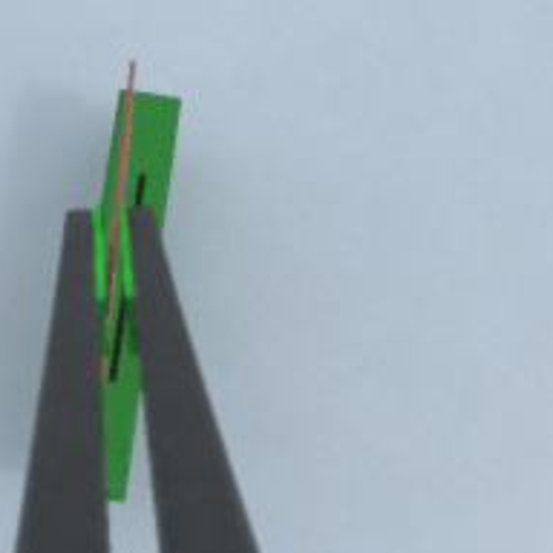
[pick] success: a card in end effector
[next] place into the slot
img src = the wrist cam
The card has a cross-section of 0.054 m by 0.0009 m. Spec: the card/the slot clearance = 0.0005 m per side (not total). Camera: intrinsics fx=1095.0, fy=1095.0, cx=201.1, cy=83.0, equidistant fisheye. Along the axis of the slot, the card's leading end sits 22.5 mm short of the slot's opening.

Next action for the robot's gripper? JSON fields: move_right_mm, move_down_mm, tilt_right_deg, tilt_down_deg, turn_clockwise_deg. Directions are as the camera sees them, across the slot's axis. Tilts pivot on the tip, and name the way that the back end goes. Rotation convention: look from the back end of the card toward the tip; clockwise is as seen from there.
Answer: {"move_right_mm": 3.7, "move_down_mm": 0.5, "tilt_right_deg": 1, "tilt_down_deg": -7, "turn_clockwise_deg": 3}

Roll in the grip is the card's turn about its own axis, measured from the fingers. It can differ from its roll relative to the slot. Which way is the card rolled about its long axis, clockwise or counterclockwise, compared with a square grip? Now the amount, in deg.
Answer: 10 deg clockwise
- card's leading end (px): (115, 257)
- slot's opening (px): (127, 276)
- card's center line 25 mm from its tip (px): (115, 250)
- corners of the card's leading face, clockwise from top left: (124, 150), (128, 151), (106, 365), (102, 364)
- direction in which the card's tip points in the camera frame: [-0.08, 0.22, 0.97]
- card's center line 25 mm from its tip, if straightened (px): (118, 235)
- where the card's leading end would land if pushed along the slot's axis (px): (113, 273)
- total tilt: 8 deg
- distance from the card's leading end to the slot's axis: 3.8 mm
